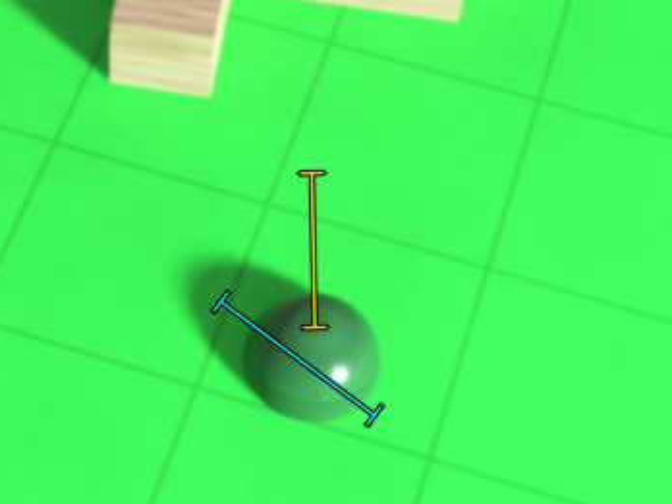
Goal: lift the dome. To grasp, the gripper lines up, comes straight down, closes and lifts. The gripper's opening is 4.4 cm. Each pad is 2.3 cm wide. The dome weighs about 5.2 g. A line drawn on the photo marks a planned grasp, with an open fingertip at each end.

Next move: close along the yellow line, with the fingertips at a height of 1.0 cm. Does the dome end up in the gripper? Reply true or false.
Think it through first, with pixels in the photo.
Open fingertips: [314, 327] and [311, 173]
Way in: a finger hits the dome at [318, 318].
Answer: false
